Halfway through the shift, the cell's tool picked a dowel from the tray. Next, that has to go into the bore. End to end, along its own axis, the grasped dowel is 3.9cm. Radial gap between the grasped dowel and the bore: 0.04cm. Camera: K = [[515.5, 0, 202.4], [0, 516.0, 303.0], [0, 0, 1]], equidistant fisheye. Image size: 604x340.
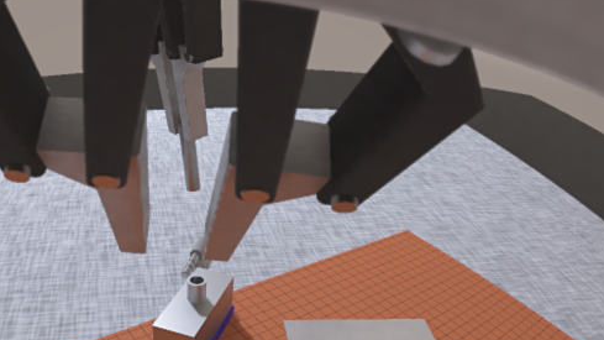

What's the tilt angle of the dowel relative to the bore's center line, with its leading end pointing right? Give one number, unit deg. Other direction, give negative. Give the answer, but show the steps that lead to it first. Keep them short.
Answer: Leading end at (193, 188)
20 mm back along its center line: (189, 153)
If it were straight, that would be at (193, 152)
The difference has a component of 4.4 px left
At about 1.98 px/mm, that's 4.4 / 1.98 = 2.2 mm
Its rear end leans asin(2.2 / 20) = 6° that way, so its leading end points right
Answer: 6
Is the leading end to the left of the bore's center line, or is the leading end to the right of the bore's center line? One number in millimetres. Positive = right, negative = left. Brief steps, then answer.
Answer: Leading end at (193, 188), bore at (196, 280)
Gap along the axis ≈ 59.1 mm
Pushed straight in, it lands at (192, 281)
Its miss has a component of 3.8 px left
Scale that way ≈ 1.71 px/mm
Offset = 3.8 / 1.71 = 2.2 mm
Answer: -2.2
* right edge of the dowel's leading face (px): (200, 187)
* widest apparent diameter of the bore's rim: 15 px
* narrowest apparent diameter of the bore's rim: 8 px
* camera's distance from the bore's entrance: 30.2 cm
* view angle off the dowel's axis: 63°
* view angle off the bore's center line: 56°
